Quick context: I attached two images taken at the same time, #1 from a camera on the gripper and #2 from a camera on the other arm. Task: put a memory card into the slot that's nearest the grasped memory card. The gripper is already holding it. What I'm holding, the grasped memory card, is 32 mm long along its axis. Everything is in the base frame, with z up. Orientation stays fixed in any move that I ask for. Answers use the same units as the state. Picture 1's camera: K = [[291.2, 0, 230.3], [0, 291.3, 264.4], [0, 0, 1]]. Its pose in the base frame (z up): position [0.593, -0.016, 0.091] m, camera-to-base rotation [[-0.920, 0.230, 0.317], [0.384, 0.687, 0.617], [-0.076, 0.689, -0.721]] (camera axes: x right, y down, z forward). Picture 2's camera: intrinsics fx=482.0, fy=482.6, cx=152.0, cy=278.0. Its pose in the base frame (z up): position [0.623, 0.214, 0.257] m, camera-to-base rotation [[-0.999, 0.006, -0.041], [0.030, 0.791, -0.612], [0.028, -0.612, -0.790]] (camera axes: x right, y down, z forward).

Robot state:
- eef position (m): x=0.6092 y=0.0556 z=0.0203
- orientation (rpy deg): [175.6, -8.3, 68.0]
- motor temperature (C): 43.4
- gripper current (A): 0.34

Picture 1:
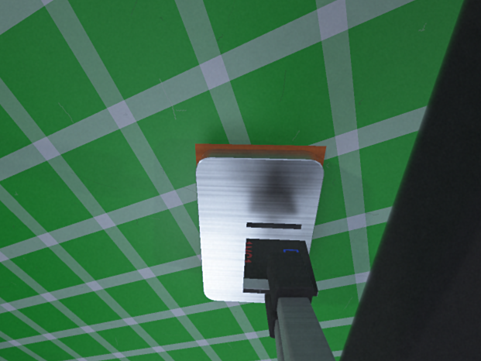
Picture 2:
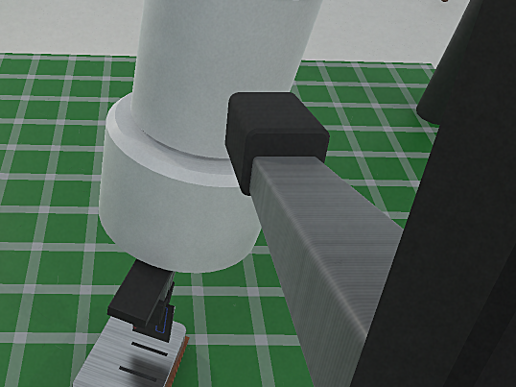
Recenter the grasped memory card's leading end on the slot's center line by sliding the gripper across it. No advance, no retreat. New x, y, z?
x=0.6092 y=0.0556 z=0.0203
